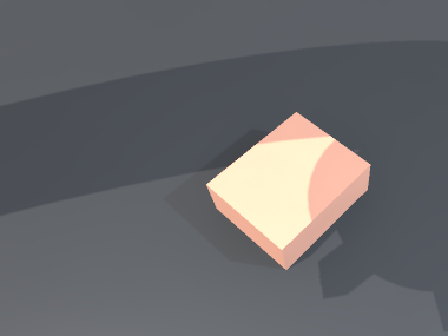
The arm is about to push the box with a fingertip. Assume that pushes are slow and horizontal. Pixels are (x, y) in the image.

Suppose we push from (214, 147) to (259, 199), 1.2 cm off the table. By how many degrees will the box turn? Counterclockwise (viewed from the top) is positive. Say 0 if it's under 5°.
30
